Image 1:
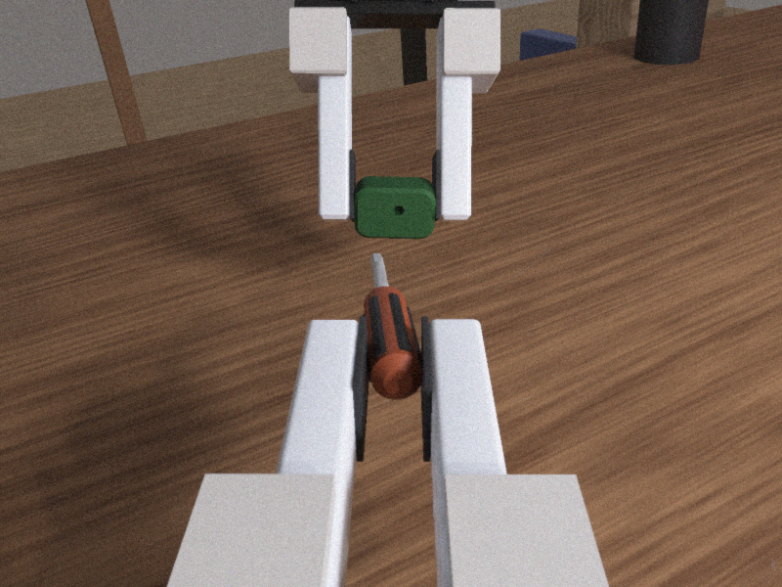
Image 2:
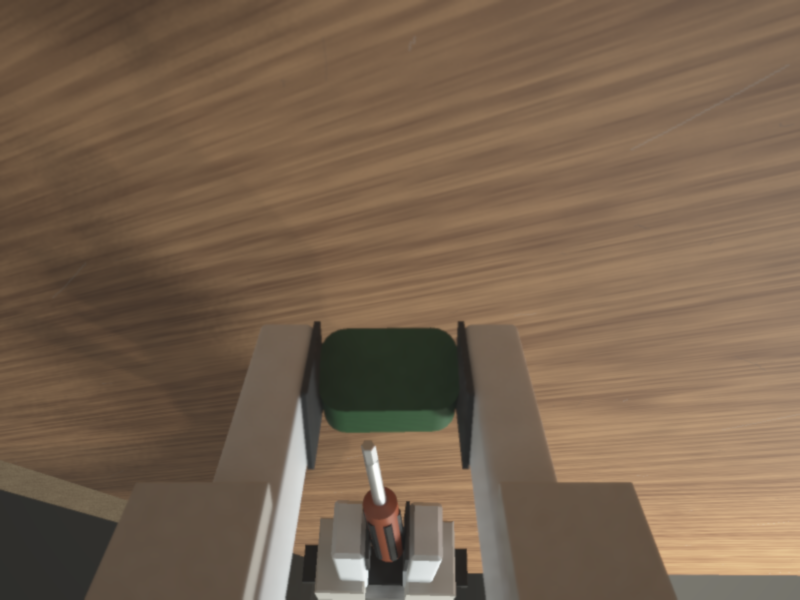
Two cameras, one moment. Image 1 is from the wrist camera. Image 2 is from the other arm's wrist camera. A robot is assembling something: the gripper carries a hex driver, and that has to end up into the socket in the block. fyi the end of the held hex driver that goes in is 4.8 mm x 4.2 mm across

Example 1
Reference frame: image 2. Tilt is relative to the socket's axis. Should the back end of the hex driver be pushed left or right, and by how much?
Left, 4°
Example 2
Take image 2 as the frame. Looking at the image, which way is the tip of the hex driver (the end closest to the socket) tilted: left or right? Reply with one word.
left
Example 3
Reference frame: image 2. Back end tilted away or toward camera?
toward
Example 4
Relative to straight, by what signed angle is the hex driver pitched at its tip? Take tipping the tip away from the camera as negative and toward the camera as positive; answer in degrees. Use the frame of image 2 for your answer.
-8°
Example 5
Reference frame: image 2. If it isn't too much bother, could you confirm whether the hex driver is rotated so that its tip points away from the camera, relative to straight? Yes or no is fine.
Yes
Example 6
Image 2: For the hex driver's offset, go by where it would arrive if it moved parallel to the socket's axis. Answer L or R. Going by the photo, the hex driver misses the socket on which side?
L
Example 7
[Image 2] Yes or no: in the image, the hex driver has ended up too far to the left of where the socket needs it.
Yes
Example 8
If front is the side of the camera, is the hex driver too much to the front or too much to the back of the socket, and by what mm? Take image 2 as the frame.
Too much to the back, 3 mm.
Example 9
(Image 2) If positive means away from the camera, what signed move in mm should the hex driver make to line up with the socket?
-3 mm
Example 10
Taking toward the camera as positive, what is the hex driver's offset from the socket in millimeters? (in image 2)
-3 mm
